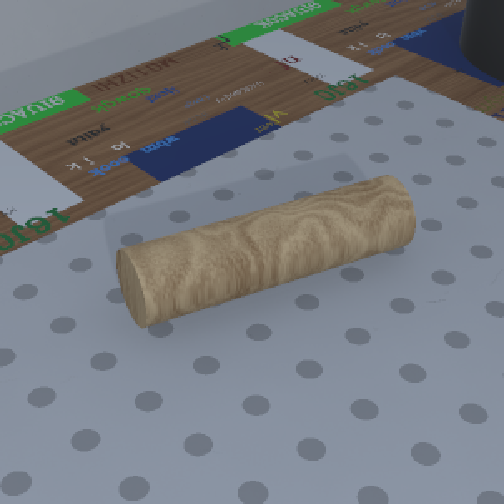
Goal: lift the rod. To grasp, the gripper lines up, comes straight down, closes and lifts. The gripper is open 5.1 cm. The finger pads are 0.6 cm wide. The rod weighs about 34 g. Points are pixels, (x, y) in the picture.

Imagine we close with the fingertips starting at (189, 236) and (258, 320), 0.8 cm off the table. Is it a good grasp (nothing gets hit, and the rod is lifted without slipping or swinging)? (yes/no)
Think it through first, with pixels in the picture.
Way in: clear.
The fingers overlap it by 1.9 cm from their tips.
Width at the pads: 2.6 cm
Once gripped, the pads press on it head-on.
Weight: about 34 g
Center of mass: (270, 247), 1.9 cm horizontally from the middle of where it's gripped
The pads can hold that.
Answer: yes
